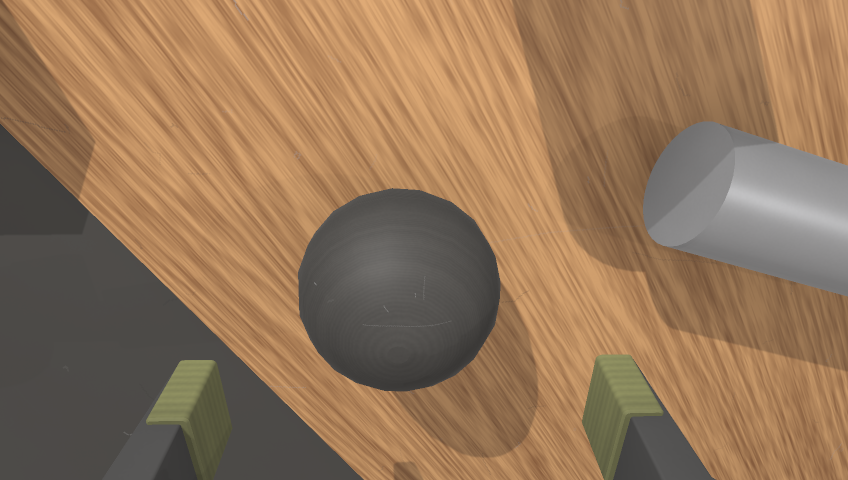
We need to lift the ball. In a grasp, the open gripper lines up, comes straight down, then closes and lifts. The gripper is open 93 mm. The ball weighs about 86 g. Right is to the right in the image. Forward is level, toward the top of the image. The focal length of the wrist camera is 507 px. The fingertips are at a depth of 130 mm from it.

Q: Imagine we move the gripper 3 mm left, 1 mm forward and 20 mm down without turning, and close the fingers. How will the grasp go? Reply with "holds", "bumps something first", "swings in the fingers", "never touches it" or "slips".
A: slips

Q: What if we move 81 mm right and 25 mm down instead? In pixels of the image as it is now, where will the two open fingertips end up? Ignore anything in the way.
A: (524, 328) and (825, 325)
